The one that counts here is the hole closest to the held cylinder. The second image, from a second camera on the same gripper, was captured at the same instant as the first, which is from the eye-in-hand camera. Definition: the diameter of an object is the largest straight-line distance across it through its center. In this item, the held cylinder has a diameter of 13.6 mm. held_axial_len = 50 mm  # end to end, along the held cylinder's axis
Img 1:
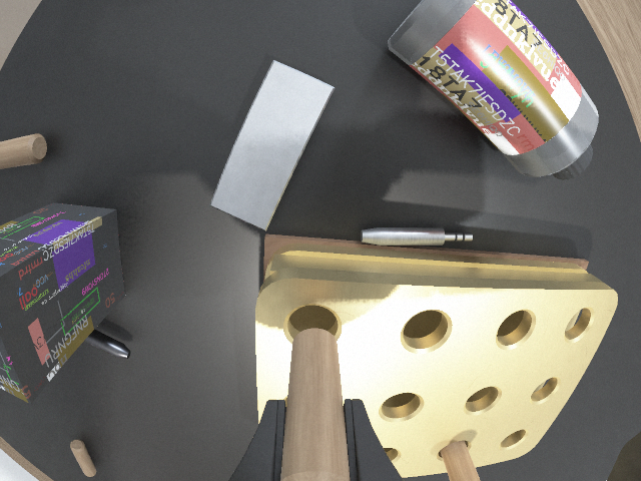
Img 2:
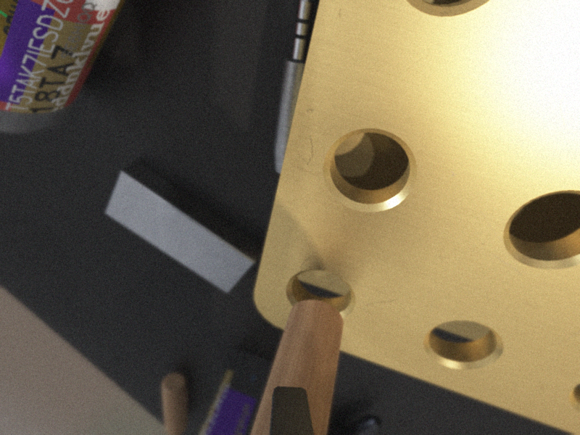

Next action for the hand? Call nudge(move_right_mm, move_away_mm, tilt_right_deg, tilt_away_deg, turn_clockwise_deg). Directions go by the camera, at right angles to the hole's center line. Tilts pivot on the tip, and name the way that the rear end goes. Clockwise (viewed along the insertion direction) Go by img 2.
nudge(-0.5, 0.7, 0, 0, 0)
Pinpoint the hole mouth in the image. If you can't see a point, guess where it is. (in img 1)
(312,328)
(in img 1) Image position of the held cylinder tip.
(314,342)
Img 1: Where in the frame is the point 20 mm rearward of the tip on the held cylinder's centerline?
(314,389)
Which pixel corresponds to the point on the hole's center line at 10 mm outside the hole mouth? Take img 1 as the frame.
(312,348)
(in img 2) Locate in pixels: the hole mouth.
(320,296)
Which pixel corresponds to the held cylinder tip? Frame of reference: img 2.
(317,314)
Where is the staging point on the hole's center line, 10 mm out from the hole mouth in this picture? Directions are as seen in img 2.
(312,325)
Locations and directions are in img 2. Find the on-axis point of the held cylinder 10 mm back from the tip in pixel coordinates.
(309,346)
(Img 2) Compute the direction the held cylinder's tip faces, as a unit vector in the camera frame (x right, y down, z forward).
[0.24, -0.54, 0.81]
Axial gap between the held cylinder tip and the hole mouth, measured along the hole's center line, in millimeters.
6.7 mm
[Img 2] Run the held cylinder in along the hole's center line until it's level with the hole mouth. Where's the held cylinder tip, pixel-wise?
(322,295)
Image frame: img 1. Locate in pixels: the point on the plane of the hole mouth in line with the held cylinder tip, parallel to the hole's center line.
(314,330)
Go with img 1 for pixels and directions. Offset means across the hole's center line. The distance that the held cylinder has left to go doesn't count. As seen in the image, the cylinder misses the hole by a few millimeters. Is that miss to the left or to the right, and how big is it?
To the right, 0.7 mm
